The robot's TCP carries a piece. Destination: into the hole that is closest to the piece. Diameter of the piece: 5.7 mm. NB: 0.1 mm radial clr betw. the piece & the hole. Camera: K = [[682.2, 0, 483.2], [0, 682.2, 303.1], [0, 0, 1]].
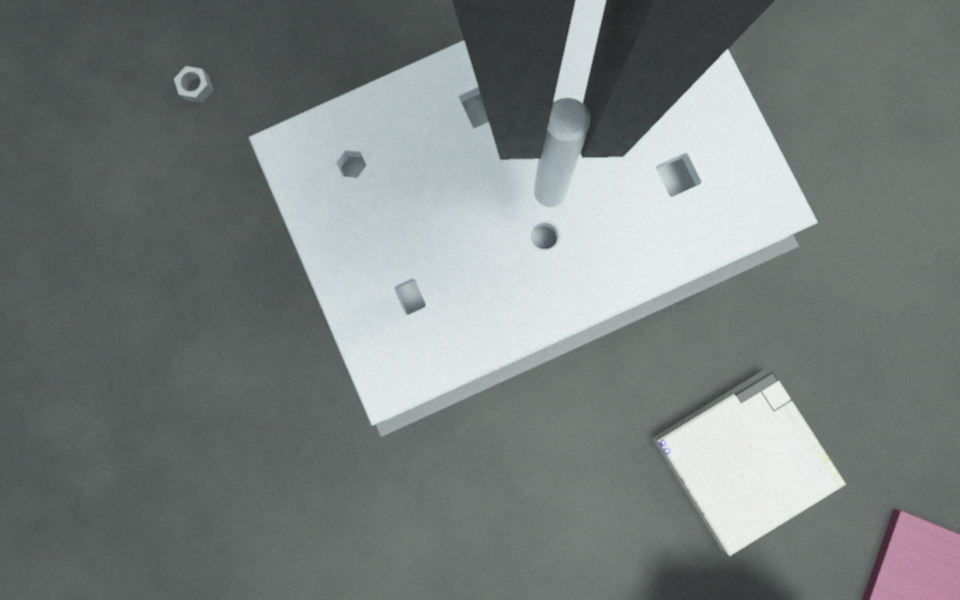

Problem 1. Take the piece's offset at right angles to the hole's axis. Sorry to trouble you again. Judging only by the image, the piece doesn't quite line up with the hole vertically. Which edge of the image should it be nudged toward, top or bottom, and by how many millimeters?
Bottom, 2 mm
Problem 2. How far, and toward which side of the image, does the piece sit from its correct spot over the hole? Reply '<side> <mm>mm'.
left 1mm
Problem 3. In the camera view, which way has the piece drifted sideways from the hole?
To the left
